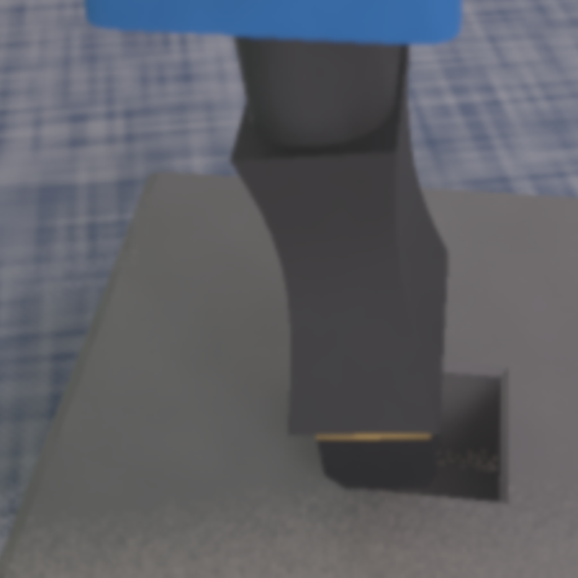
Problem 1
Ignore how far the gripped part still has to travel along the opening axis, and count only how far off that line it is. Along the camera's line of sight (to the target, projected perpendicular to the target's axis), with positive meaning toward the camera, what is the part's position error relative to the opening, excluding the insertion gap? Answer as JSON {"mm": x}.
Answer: {"mm": 2.6}

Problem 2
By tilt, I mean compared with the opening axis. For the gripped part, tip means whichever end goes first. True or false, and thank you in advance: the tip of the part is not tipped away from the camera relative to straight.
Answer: False

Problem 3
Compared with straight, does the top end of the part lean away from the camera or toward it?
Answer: toward

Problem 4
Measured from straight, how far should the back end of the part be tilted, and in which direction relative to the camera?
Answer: 3°, away from the camera

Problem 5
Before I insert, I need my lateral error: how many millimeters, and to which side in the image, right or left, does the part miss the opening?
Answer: 3.7 mm, left

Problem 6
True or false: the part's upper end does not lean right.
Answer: true

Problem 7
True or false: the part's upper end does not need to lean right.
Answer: false
